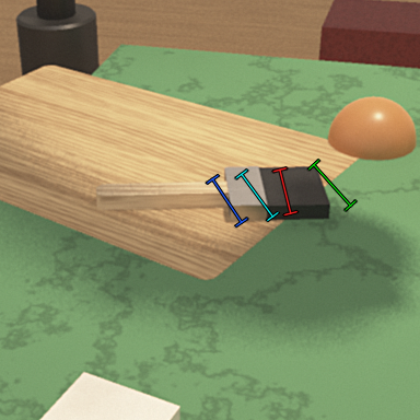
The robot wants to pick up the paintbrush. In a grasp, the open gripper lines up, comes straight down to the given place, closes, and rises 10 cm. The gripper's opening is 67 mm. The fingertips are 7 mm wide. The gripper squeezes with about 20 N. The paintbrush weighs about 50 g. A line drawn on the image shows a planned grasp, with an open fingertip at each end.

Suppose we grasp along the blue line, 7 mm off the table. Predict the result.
It's held firmly, and lifts cleanly.
